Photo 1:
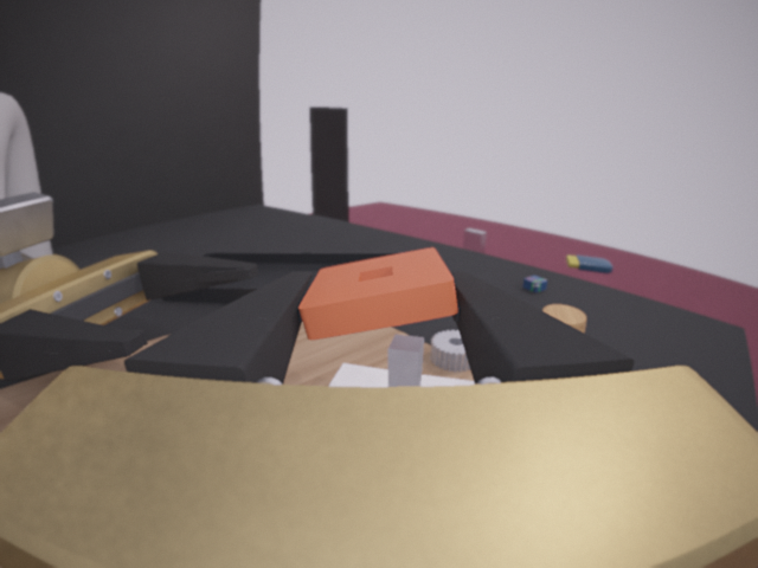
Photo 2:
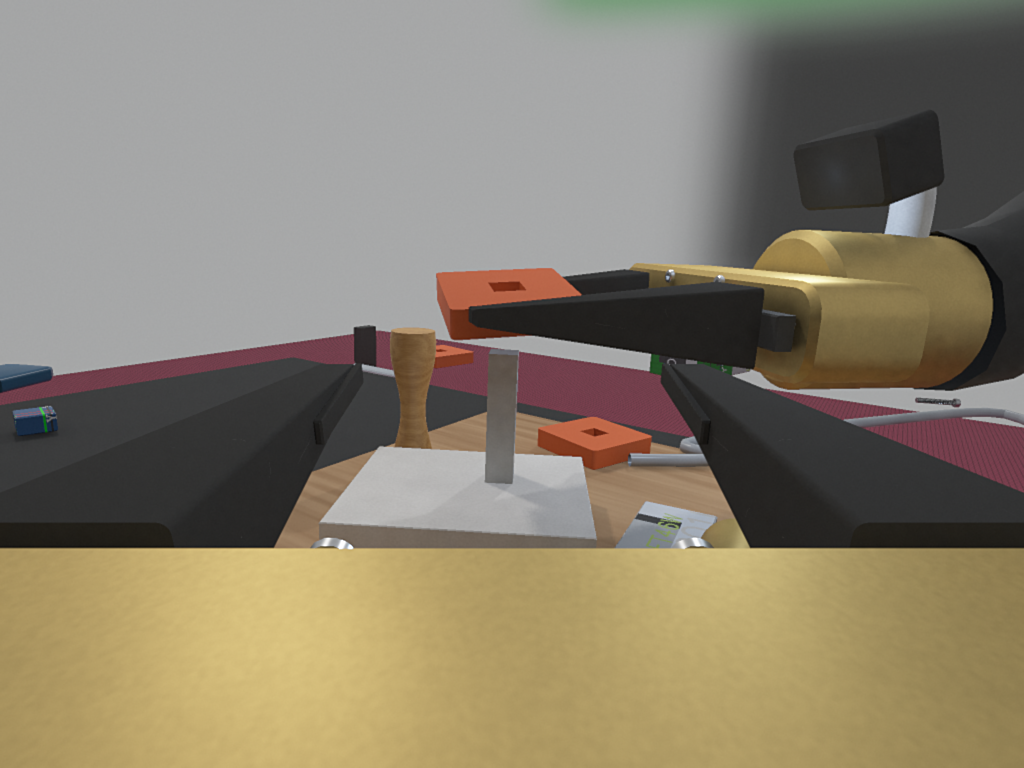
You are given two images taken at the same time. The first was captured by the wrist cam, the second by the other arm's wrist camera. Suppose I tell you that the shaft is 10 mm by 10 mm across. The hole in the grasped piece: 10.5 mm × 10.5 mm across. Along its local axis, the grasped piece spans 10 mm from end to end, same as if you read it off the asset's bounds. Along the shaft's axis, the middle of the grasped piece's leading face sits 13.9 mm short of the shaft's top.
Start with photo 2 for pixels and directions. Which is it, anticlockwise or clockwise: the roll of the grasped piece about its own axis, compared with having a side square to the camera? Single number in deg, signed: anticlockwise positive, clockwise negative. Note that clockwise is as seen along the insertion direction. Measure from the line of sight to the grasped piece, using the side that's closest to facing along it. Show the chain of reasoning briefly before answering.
Across its leading end, its midline runs from (443, 318) to (567, 311)
Square to the camera, that would run from (443, 313) to (570, 315)
So it's rolled about 12° anticlockwise
=> 12
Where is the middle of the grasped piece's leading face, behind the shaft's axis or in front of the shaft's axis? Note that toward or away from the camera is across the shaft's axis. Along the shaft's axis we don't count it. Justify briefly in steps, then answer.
Photo 2: leading end at (506, 314), shaft at (504, 351)
Photo 1: leading end at (381, 302), shaft at (406, 342)
Let g be the gap along the axis, d the offset away from photo 2's camera, and s the offset to the right in photo 2
s ≈ 0.4 mm
In photo 2 it looks 12.3 mm out along the axis: 0.98 g + 0.18 d = 12.3
In photo 1 it looks -8.2 mm across the axis (right is positive): 0.99 d - 0.13 s = -8.2
Solving: g = 14.1 mm, d = -8.2 mm
=> in front
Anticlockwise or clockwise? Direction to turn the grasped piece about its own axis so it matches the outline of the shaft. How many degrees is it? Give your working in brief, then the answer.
Across its leading end, its midline runs from (443, 318) to (567, 311)
Matched to the shaft, that would run from (443, 312) to (570, 316)
So it's rolled about 15° anticlockwise
=> clockwise, 15°
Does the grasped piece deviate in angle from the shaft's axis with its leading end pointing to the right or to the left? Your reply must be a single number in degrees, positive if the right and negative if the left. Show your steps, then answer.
Leading end at (506, 314)
10 mm back along its center line: (507, 285)
If it were straight, that would be at (507, 283)
The difference has a component of 0.8 px to the left
At about 3.09 px/mm, that's 0.8 / 3.09 = 0.3 mm
Its top leans asin(0.3 / 10) = 2° that way, so its leading end points to the right
=> 2
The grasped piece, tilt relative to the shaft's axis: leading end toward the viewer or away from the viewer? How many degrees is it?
away, 12°
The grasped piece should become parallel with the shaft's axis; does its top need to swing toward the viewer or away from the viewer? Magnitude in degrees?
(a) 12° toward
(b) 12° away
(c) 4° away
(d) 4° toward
b
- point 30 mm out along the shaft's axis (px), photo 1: (409, 254)
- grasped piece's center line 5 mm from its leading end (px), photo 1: (378, 287)
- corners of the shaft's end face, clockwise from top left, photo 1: (395, 334), (424, 337), (418, 352), (388, 348)
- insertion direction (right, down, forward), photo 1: [0.00, 0.93, 0.36]
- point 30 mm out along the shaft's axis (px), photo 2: (507, 263)
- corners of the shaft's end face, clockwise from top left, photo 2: (491, 348), (519, 350), (517, 355), (488, 353)
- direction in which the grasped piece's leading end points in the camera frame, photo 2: [-0.01, 0.91, 0.42]
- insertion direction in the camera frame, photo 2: [-0.04, 0.97, 0.23]
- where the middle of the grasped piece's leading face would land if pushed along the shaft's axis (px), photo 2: (505, 356)
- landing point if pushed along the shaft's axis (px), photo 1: (381, 341)
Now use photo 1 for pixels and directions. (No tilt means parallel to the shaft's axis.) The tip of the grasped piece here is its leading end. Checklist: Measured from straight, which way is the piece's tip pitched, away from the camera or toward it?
The tip is pitched 4° toward the camera.
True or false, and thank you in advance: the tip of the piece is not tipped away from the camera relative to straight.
True
